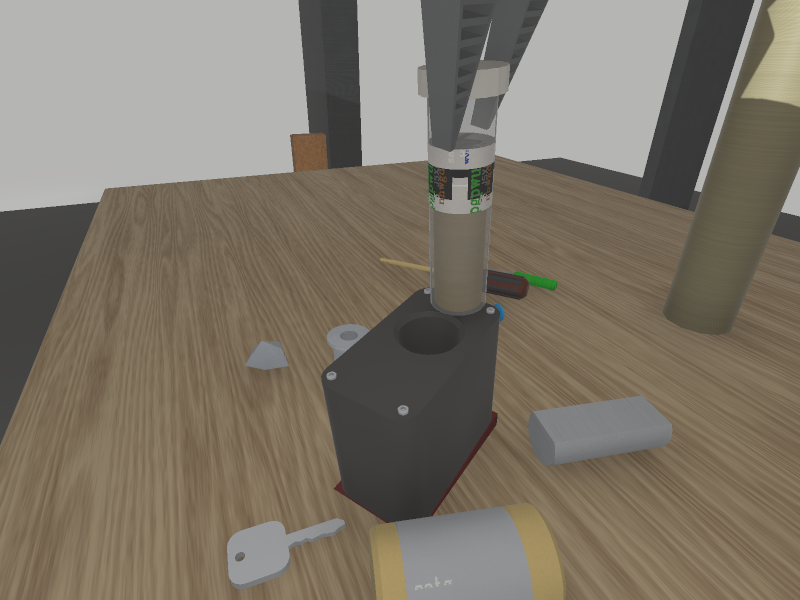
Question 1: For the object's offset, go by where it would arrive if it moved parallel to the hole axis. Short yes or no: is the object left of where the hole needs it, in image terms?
No
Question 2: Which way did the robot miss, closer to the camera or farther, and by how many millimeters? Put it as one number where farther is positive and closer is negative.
+21.1 mm
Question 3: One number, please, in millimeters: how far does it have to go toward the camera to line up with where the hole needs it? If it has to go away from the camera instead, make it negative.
+21.1 mm
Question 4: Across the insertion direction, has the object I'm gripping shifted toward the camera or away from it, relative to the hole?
It has shifted away from the camera.
